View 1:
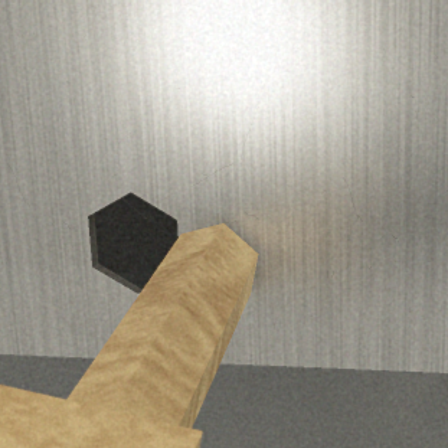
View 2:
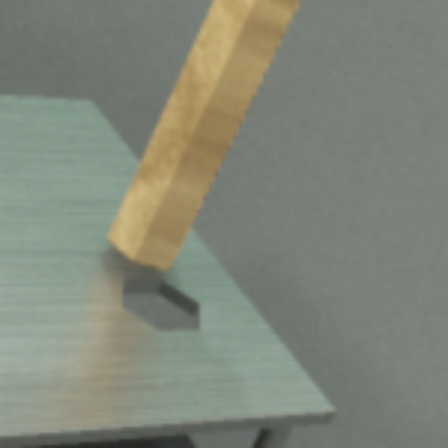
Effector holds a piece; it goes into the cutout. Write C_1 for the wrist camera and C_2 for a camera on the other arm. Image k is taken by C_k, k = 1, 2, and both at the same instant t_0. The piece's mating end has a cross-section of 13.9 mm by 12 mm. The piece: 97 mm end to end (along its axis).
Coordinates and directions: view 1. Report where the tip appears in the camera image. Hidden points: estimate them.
[217, 262]
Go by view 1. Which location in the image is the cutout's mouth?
[134, 243]
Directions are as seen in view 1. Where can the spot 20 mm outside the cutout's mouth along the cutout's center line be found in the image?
[89, 270]
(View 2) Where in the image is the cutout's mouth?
[161, 305]
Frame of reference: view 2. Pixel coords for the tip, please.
[140, 250]
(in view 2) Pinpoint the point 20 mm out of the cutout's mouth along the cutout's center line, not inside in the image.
[201, 203]
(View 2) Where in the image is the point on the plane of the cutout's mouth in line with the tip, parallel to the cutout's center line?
[137, 258]
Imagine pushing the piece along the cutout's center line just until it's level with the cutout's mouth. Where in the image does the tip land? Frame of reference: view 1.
[219, 260]
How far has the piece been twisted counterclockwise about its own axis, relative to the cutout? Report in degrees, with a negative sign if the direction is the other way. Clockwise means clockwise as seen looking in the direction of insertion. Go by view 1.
-14
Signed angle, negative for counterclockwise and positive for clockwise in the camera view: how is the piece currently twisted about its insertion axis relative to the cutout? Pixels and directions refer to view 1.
14°
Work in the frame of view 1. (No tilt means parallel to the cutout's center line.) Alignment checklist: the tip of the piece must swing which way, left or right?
right
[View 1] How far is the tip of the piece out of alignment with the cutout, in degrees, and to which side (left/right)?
2 degrees, left
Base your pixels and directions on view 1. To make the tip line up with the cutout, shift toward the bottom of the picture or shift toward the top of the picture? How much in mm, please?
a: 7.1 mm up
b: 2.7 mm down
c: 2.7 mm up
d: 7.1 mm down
c
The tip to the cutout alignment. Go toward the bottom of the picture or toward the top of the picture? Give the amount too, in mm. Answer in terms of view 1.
2.7 mm up
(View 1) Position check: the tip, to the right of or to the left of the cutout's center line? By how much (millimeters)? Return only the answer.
13.2 mm right
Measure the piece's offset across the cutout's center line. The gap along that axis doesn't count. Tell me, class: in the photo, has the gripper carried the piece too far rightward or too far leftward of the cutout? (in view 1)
It has carried it too far rightward.
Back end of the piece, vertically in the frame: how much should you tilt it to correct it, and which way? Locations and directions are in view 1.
8°, up
